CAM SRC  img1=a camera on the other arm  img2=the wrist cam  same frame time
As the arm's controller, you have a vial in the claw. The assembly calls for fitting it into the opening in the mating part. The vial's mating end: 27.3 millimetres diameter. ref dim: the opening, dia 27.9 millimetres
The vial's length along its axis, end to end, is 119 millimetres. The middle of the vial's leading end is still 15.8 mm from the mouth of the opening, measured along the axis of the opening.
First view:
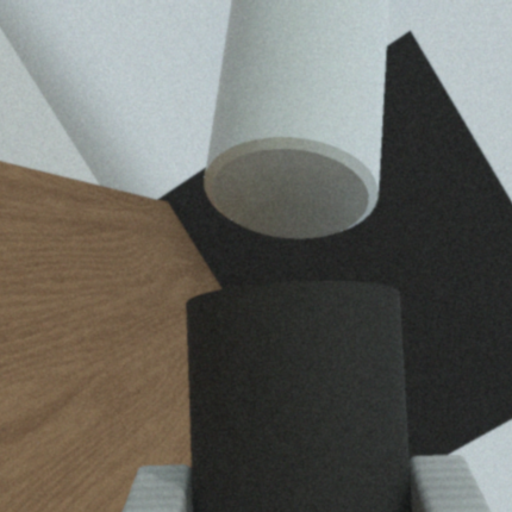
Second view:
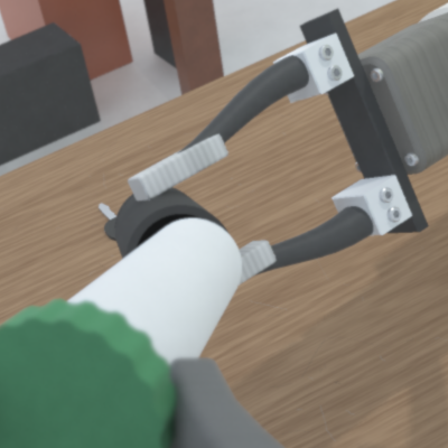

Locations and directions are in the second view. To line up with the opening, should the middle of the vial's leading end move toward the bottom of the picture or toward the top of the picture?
Down
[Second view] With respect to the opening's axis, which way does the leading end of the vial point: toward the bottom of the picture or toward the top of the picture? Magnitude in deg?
Up, 1°
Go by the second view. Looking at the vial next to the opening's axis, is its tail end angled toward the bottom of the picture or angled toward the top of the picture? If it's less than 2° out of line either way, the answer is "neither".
neither
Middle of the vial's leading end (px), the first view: [289, 197]
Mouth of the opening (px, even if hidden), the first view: [291, 300]
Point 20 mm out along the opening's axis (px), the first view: [286, 176]
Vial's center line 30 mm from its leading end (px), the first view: [305, 48]
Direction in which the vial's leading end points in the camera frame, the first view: [-0.11, 0.92, -0.37]
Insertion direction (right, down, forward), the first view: [0.04, 1.00, -0.08]
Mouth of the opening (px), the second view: [180, 258]
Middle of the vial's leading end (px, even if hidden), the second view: [194, 264]
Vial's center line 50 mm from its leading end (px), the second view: [155, 309]
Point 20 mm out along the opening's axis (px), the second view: [190, 272]
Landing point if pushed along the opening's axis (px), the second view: [186, 254]
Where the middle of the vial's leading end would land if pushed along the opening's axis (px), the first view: [294, 298]
